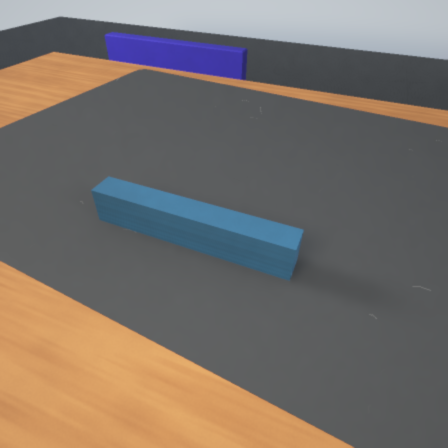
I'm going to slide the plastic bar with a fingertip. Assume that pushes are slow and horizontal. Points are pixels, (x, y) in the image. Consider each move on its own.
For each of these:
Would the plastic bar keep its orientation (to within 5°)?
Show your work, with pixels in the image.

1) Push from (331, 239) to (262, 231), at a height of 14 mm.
Center of mass: (191, 224)
Looking along the push, its line passes 1 mm right of the center of mass.
That leaves almost no lever to turn it.
Answer: Yes.

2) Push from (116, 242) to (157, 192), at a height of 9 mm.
Center of mass: (191, 224)
Looking along the push, its line passes 41 mm left of the center of mass.
Pushing on the left turns it clockwise.
Answer: No.

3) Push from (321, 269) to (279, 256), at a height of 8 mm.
Center of mass: (191, 224)
The line of the push goes through the center of mass.
That leaves almost no lever to turn it.
Answer: Yes.
